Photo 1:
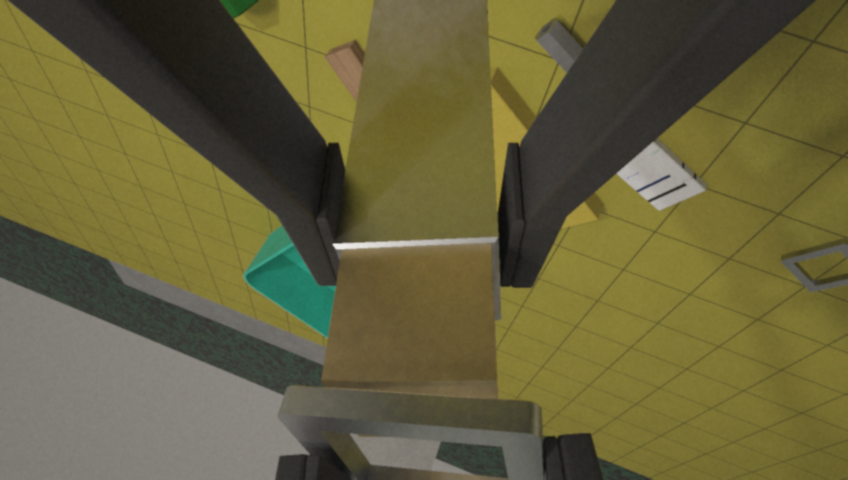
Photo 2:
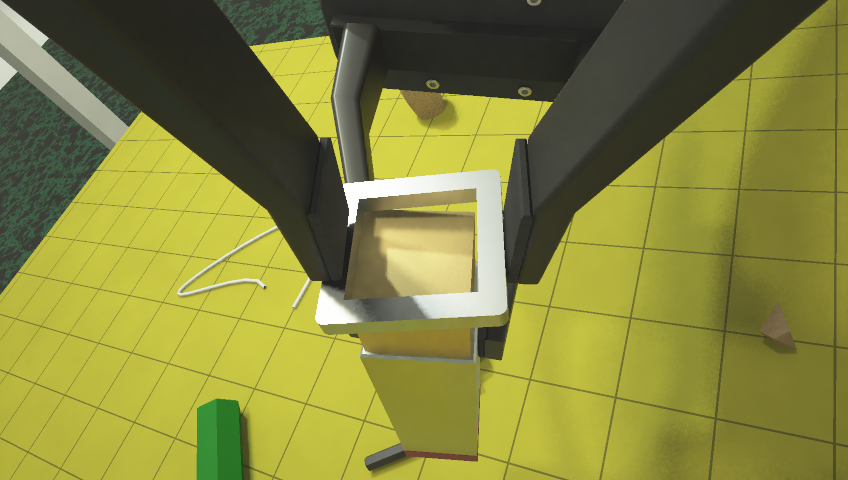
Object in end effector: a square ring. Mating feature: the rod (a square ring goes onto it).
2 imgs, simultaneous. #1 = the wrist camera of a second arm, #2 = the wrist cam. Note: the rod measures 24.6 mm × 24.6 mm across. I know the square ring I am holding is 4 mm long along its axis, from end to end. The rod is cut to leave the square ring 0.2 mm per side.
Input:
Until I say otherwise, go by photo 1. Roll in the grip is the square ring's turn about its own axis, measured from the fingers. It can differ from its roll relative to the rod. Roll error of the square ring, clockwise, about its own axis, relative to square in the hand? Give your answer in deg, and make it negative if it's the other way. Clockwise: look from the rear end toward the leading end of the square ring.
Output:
1
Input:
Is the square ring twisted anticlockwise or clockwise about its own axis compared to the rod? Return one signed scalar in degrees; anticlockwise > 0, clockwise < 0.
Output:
3
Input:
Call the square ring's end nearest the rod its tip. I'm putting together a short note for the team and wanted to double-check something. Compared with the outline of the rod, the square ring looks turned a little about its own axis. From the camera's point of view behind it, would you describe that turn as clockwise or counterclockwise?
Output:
Counterclockwise
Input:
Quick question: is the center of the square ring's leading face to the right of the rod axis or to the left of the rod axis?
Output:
right
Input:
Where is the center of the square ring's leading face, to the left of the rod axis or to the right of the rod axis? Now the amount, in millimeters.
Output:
1.7 mm right
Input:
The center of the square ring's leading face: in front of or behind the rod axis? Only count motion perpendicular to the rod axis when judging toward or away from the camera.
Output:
behind
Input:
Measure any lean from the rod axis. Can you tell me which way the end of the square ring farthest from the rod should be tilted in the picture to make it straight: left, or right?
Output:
Right
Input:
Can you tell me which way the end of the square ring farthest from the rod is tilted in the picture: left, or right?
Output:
Left
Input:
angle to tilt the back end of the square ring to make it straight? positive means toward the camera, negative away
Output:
-3°
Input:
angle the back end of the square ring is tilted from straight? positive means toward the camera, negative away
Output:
+3°
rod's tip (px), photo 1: [418, 412]
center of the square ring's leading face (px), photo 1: [428, 443]
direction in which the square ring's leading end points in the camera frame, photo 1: [0.15, -0.76, 0.63]
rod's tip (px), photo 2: [413, 258]
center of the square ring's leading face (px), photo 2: [417, 254]
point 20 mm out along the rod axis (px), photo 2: [402, 200]
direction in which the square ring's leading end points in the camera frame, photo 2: [0.18, 0.60, 0.78]
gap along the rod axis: 4.3 mm
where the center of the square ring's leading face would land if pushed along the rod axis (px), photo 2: [419, 264]
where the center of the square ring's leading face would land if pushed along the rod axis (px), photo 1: [429, 415]
